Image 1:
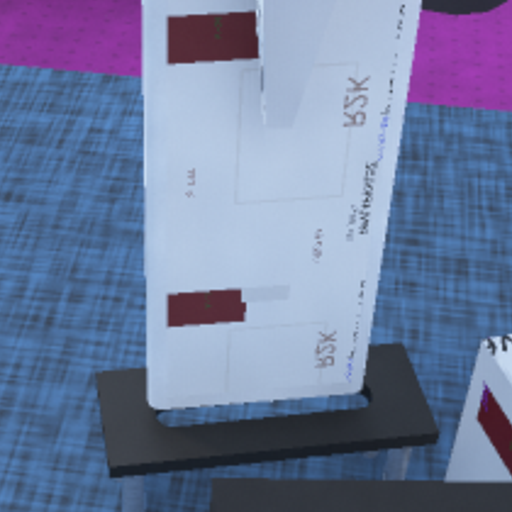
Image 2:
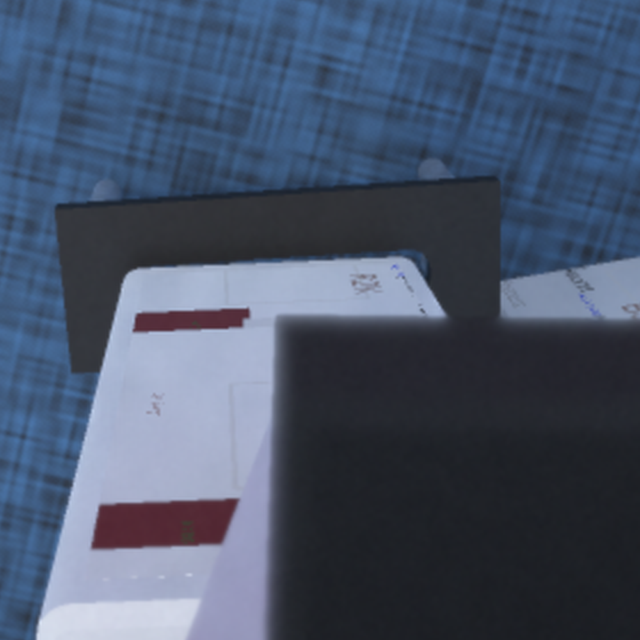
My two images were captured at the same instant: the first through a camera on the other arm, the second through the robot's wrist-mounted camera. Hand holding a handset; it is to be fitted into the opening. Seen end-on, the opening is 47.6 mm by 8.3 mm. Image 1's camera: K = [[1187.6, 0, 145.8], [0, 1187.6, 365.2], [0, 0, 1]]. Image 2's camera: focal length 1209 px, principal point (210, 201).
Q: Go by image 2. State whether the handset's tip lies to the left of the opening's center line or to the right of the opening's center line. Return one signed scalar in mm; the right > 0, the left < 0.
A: -2
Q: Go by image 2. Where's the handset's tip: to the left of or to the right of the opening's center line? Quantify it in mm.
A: 2 mm left
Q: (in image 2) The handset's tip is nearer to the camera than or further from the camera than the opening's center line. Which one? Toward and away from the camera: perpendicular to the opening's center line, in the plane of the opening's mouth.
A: nearer
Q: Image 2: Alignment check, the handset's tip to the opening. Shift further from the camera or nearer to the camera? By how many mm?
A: 1 mm further
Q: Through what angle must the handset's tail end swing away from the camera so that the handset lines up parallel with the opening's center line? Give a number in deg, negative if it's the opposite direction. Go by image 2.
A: 2.4
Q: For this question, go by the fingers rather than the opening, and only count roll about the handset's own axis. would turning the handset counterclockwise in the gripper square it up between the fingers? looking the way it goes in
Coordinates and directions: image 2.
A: no
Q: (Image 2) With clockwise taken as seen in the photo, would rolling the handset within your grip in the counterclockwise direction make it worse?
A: Yes
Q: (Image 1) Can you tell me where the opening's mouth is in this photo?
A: (264, 403)
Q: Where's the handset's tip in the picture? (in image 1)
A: (254, 394)
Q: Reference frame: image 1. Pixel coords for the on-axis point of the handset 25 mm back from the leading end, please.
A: (261, 305)
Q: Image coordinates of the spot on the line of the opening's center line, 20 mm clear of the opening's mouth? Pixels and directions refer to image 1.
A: (270, 336)
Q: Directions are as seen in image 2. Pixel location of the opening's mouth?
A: (282, 282)
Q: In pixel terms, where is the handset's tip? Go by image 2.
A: (269, 282)
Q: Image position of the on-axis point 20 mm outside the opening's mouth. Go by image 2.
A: (291, 327)
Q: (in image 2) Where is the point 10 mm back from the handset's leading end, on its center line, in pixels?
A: (273, 301)
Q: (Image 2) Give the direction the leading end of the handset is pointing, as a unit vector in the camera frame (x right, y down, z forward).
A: [0.00, -0.22, 0.98]
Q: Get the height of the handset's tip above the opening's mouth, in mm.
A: 2
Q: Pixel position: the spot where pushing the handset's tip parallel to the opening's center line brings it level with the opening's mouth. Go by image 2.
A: (269, 278)
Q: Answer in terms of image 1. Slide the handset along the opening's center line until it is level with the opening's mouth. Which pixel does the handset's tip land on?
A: (254, 401)
